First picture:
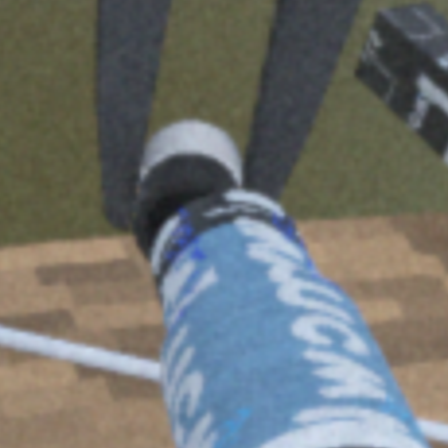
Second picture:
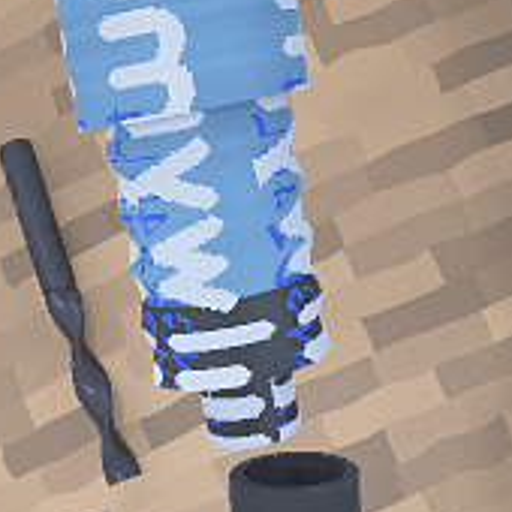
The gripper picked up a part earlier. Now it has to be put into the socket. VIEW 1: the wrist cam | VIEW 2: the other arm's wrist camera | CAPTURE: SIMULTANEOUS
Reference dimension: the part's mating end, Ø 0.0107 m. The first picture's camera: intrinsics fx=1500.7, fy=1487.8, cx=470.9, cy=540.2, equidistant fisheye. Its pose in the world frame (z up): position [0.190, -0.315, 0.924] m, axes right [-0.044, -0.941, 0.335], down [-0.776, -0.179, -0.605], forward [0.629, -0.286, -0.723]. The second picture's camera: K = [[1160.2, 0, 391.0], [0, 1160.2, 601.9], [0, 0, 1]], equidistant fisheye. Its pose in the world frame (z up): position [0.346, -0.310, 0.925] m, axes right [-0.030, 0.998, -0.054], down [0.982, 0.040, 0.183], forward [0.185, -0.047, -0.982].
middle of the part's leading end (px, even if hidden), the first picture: [218, 235]
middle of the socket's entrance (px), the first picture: [187, 228]
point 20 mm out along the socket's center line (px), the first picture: [184, 293]
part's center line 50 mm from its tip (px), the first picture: [284, 411]
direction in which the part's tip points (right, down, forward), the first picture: [-0.29, -0.56, 0.77]
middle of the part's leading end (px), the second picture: [255, 432]
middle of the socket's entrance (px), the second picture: [294, 470]
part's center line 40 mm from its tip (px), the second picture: [191, 89]
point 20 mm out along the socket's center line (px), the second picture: [289, 303]
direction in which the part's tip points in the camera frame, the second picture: [0.14, 0.87, 0.48]
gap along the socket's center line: 0.53 cm
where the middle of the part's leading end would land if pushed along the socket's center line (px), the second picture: [257, 476]
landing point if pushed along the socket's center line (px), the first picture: [218, 220]
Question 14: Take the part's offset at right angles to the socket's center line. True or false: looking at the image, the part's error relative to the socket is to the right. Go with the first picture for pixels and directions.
True
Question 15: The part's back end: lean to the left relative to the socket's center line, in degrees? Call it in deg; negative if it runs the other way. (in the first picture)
-8.3
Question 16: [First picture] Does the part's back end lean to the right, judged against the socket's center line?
yes
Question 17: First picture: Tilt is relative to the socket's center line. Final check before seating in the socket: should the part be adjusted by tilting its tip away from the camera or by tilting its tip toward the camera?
It should be adjusted by tilting its tip 2.4° toward the camera.
